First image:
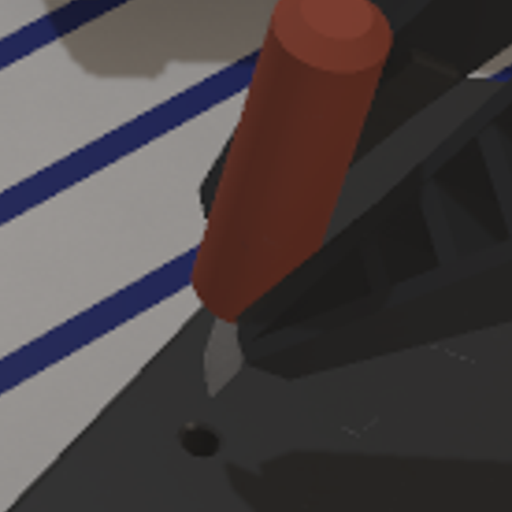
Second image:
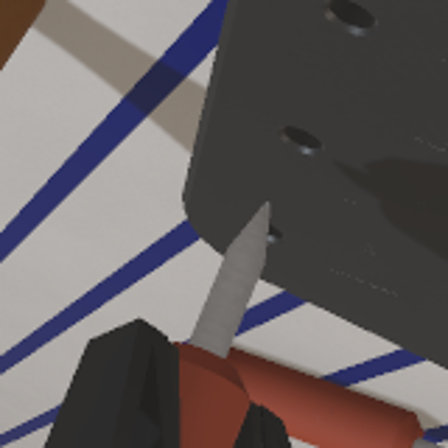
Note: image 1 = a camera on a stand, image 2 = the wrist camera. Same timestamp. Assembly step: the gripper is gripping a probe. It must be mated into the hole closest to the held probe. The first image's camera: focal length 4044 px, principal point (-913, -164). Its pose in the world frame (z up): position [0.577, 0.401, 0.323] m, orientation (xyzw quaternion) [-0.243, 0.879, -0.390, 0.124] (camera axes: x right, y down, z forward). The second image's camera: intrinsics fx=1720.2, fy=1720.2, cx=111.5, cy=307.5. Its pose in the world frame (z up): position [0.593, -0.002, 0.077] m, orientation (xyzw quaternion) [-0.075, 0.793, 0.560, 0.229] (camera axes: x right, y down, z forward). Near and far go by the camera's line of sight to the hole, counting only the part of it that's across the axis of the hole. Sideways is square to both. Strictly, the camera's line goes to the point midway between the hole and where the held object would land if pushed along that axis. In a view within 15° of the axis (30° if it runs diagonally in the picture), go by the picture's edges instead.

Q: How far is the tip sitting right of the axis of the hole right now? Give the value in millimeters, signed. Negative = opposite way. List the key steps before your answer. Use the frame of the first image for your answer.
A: Tip at (211, 394), hole at (200, 439)
Gap along the axis ≈ 6.6 mm
Pushed straight in, it lands at (200, 438)
Its miss has a component of 0.6 px left
Scale that way ≈ 10.8 px/mm
Offset = 0.6 / 10.8 = 0.1 mm
Answer: -0.1
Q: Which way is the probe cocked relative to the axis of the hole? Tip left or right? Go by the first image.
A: Left
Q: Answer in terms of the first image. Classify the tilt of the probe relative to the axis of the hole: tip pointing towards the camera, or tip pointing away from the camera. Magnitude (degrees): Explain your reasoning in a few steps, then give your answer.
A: If it were straight, the probe would be seen about 42° from end-on
It's seen about 39° from end-on
Its back end leans 42 - 39 = 3° towards the camera, so its tip points away from the camera
Answer: Away, 3 degrees
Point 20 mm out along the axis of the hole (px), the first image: (234, 301)
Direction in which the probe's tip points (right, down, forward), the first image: [0.00, 0.70, 0.72]
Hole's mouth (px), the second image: (300, 140)
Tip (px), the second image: (268, 203)
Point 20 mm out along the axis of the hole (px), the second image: (201, 337)
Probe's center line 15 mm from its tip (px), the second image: (203, 359)
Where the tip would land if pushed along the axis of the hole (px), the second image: (300, 140)
